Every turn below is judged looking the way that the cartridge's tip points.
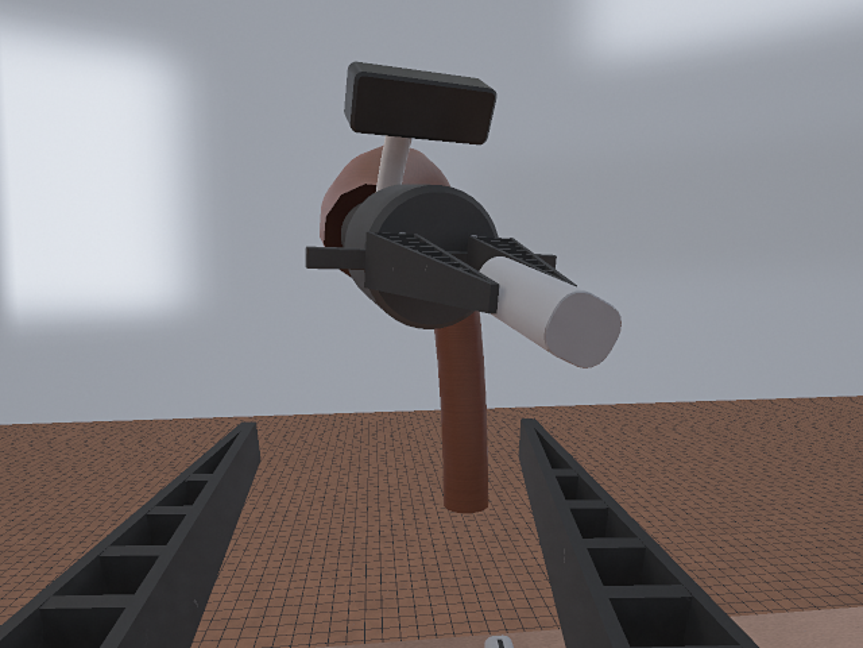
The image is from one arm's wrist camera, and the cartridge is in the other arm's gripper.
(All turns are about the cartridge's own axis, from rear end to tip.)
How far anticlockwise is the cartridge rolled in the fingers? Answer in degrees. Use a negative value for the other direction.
24
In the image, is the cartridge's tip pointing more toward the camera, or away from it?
Toward
